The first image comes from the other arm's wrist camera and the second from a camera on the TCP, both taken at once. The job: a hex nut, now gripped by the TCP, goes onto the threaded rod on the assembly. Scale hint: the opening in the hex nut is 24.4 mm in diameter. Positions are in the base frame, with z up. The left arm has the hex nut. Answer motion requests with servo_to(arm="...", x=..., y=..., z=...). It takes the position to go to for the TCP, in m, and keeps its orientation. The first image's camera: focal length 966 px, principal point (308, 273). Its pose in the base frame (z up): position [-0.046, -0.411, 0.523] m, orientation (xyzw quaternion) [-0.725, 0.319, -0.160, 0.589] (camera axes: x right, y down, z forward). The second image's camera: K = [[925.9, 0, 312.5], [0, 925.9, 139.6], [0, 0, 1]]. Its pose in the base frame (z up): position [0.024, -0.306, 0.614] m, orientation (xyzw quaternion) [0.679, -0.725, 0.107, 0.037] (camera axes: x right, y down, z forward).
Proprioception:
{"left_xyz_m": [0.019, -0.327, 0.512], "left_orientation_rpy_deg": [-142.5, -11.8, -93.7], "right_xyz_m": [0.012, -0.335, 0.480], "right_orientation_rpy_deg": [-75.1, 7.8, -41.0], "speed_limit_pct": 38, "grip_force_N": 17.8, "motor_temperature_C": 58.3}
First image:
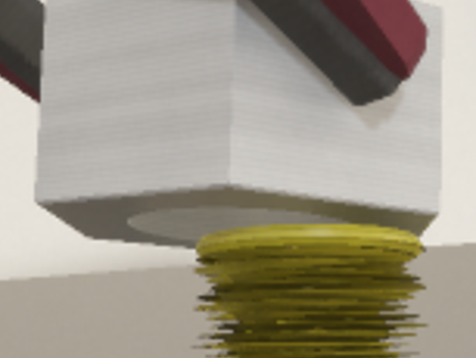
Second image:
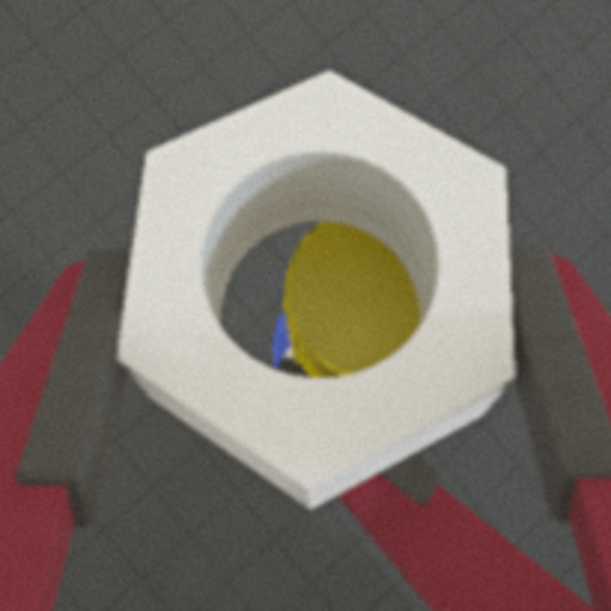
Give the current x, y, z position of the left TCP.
[0.019, -0.327, 0.512]
